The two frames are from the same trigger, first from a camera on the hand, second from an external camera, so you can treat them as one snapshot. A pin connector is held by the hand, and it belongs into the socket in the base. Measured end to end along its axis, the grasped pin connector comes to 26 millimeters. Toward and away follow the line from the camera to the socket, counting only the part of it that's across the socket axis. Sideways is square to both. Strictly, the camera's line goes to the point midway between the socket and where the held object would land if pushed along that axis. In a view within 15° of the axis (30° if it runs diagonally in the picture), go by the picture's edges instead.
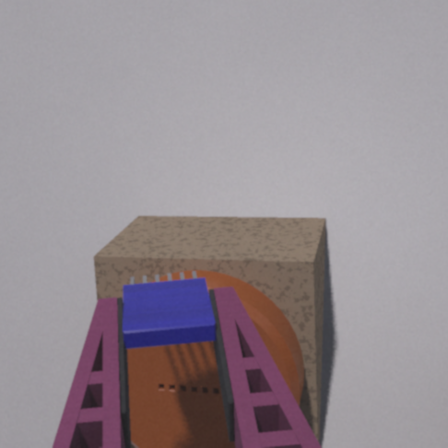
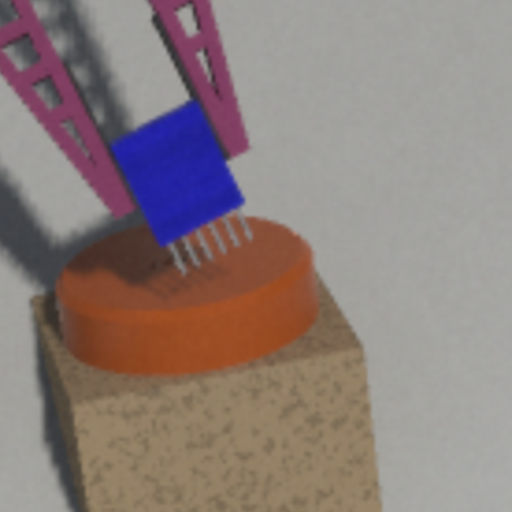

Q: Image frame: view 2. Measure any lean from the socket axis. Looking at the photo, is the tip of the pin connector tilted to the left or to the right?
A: To the right.

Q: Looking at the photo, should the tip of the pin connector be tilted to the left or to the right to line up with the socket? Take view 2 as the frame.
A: To the left.

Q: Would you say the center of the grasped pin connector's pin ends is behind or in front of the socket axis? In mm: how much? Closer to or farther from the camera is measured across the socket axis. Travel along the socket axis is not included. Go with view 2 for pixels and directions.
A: in front, 30.7 mm

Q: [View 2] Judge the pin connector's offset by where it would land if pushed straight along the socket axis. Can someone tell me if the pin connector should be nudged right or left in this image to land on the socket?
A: It should be nudged left.

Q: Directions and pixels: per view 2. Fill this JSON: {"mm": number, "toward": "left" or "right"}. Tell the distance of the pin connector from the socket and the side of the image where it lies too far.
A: {"mm": 5.1, "toward": "right"}

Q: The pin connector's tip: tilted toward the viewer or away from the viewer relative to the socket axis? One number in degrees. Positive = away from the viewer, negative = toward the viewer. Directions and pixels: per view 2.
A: -3

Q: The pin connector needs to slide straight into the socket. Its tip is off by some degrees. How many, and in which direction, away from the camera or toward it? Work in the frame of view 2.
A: 3 degrees, toward the camera.

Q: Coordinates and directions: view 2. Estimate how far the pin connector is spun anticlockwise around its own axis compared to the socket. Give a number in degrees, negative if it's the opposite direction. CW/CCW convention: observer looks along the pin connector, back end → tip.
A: 1
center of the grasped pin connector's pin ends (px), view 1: (163, 275)
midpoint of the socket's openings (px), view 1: (188, 389)
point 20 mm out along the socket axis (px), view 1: (165, 434)
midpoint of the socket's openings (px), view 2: (188, 258)
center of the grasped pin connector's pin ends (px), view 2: (217, 255)
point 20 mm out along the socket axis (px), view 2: (174, 154)
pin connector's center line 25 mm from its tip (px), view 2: (155, 128)
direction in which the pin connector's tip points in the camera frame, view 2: [0.44, 0.83, 0.34]
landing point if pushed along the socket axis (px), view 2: (226, 320)
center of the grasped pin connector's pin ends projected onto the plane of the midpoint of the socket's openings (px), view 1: (177, 257)
